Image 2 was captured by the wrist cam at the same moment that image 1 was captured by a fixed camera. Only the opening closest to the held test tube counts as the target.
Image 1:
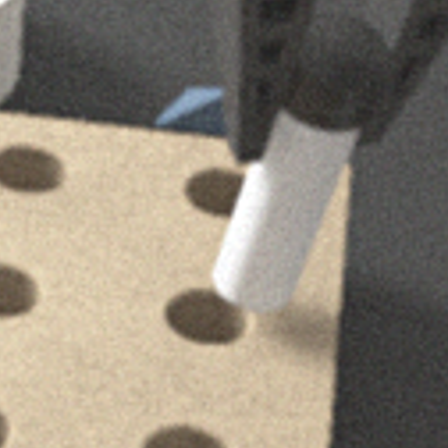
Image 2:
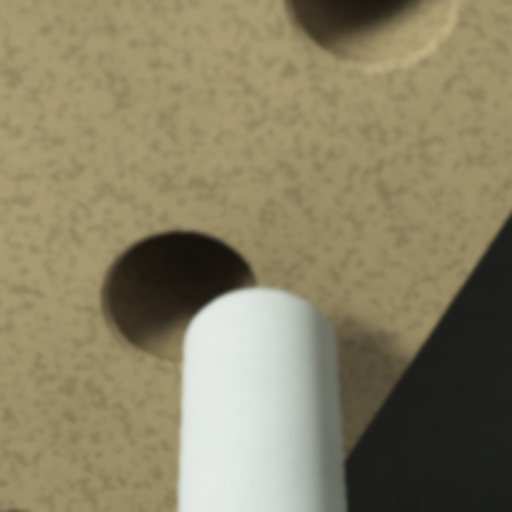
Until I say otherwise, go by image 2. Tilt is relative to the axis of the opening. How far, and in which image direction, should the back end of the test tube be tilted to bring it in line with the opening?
4° to the left

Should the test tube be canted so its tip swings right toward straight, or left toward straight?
Right

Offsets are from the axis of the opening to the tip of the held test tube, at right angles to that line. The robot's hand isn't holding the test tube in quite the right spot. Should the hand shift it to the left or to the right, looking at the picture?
It should shift it to the left.

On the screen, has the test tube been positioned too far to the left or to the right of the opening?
It has been positioned too far to the right.

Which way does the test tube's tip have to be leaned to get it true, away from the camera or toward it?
Away

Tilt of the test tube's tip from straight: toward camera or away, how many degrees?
Toward, 11°
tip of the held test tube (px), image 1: [253, 285]
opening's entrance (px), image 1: [209, 316]
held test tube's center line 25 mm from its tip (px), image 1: [294, 177]
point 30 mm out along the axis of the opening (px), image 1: [231, 164]
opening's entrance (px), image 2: [183, 302]
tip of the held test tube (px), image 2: [260, 338]
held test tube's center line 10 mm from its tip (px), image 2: [261, 426]
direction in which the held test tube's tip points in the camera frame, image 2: [-0.04, -0.52, 0.85]
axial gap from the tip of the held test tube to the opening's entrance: 0.005 m
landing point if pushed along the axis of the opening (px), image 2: [262, 306]
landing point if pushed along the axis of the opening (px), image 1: [249, 309]

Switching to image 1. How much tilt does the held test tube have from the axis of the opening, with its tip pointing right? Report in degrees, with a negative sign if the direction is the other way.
-8

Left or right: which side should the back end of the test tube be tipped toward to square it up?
Left
